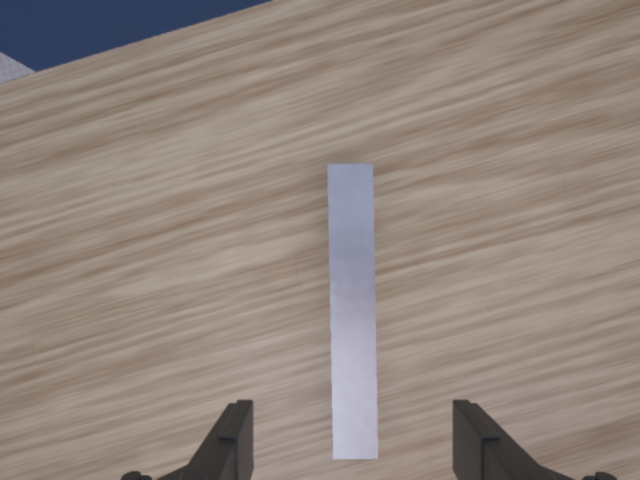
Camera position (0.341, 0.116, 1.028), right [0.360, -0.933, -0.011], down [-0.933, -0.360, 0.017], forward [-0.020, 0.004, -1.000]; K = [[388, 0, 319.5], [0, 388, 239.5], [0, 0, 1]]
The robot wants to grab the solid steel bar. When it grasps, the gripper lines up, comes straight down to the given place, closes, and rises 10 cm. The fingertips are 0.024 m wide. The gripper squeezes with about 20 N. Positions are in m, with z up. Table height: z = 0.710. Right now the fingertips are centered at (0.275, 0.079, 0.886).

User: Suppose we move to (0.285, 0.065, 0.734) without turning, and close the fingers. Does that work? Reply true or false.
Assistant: false

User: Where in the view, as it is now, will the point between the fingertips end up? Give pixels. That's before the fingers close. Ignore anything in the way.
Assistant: (359, 325)

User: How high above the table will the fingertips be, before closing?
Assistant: 0.024 m

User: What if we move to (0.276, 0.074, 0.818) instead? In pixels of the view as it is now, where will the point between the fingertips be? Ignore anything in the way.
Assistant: (353, 373)

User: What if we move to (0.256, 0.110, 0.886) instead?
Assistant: (256, 452)

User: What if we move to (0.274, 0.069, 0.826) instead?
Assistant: (362, 385)
